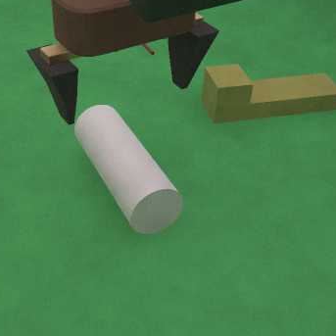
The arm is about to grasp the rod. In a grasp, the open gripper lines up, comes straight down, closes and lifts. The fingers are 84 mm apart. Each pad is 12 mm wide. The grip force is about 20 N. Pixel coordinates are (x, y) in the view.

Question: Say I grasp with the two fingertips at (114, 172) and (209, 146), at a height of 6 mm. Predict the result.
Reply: A finger hits the rod on the way in.
